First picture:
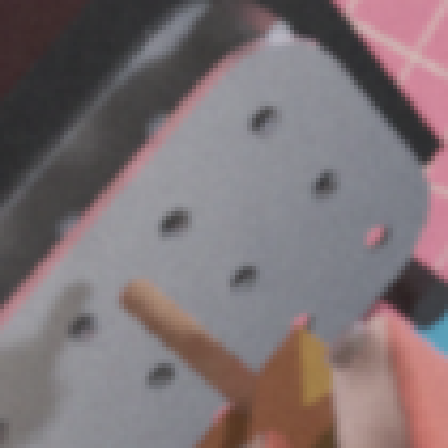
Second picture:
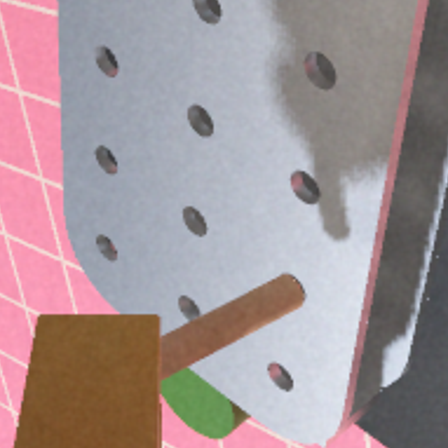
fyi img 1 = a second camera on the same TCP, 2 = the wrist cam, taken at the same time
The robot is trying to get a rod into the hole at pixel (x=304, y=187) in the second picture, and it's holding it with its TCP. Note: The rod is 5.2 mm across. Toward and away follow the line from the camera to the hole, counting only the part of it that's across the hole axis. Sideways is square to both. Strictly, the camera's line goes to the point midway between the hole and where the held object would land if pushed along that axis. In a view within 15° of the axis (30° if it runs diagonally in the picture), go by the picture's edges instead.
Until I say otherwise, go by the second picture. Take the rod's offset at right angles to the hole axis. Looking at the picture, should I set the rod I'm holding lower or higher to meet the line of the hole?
higher

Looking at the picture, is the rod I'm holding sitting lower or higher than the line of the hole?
lower

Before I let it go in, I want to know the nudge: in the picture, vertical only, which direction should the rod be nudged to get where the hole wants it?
Up

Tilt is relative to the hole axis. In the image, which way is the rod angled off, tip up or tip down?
Tip down

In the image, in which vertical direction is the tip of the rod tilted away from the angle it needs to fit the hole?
Down

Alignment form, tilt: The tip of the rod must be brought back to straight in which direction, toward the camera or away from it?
The tip must be brought back 7.3° away from the camera.
